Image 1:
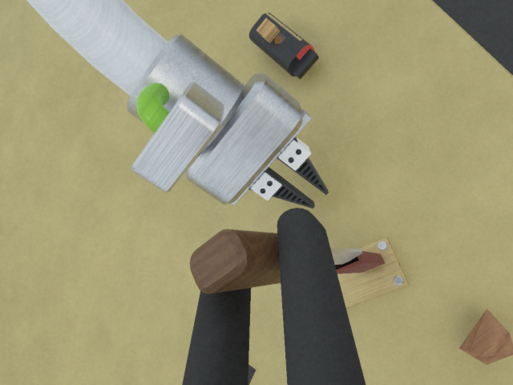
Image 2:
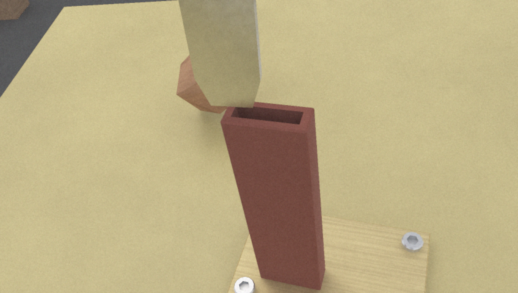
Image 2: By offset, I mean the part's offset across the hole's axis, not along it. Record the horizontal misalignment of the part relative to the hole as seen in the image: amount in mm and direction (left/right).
7 mm left
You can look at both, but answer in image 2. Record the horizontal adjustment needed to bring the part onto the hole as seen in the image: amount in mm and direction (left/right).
7 mm right
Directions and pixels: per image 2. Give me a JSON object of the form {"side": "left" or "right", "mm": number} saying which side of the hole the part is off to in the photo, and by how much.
{"side": "left", "mm": 7}
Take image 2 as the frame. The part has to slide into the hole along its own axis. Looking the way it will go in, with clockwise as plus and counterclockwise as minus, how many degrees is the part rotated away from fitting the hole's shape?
-8°
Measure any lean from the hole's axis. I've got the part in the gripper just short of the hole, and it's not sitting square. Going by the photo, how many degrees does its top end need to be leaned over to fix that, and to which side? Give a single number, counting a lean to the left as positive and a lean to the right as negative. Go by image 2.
4°
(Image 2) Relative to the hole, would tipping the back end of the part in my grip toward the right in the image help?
No
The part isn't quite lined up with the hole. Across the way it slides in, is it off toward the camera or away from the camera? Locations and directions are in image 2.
away
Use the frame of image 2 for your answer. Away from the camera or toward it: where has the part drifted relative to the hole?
Away from it
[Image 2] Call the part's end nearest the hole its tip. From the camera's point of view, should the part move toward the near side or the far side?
Toward the near side.
